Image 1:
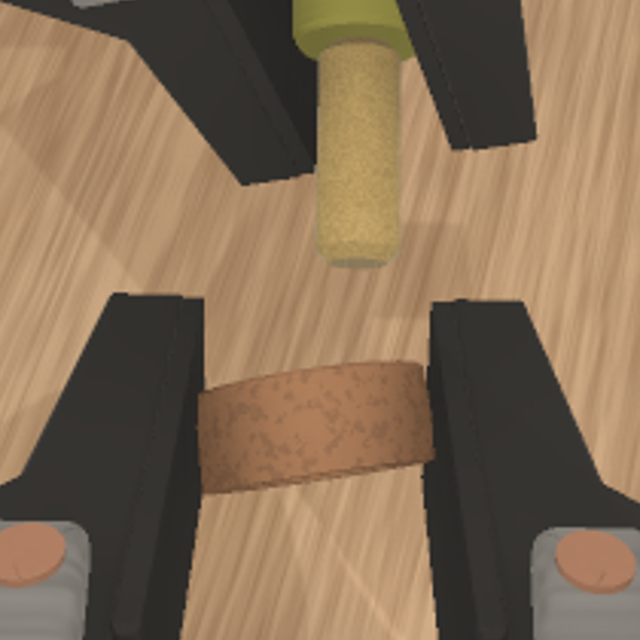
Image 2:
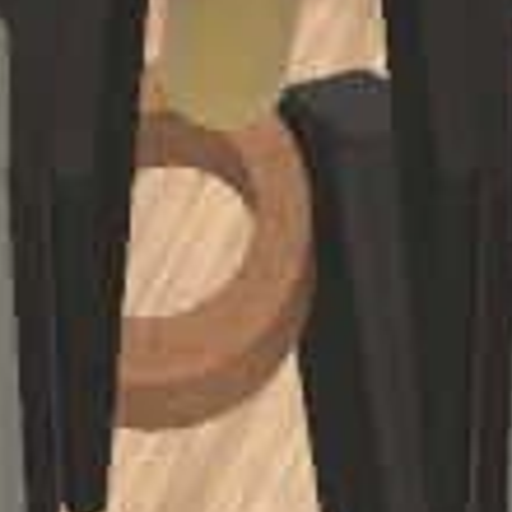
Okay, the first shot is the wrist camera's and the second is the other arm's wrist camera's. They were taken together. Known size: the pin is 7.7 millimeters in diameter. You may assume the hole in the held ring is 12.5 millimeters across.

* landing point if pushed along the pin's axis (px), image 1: (313, 258)
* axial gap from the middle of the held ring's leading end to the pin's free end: 10 mm
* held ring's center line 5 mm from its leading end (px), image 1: (317, 444)
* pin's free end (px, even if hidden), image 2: (221, 77)
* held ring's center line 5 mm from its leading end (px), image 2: (162, 246)
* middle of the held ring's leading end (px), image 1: (309, 381)
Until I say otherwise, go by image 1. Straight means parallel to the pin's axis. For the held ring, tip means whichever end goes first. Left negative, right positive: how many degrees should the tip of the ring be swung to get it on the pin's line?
9°
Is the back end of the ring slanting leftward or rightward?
It slants rightward.
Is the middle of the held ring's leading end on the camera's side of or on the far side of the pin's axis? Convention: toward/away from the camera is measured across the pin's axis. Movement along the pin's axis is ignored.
camera's side
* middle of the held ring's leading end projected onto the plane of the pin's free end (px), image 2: (165, 122)
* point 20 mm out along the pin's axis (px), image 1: (354, 508)
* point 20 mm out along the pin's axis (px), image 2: (196, 240)
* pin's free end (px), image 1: (357, 263)
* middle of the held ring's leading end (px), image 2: (155, 209)
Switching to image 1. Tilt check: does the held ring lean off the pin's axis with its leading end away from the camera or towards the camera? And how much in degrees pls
0 degrees
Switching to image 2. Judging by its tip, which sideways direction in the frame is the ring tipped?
Left
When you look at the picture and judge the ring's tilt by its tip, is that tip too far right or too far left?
The tip is too far left.
